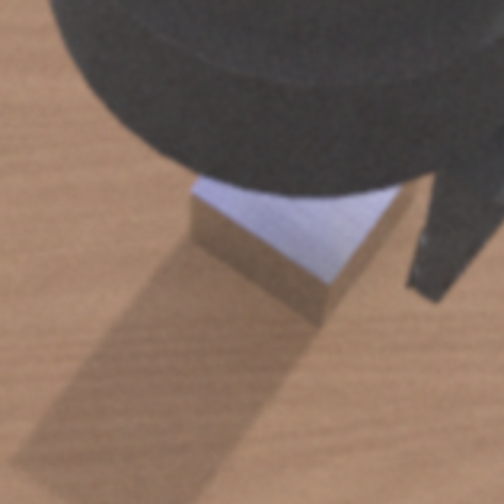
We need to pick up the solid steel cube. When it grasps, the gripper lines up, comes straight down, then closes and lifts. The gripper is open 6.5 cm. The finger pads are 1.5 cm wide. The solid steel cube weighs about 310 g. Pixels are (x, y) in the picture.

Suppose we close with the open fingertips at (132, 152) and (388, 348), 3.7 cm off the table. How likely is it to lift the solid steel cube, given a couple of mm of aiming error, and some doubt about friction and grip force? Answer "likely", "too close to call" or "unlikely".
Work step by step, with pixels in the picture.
Way in: clear.
Between the pads: nothing. They close 0.3 cm short of it.
Answer: unlikely
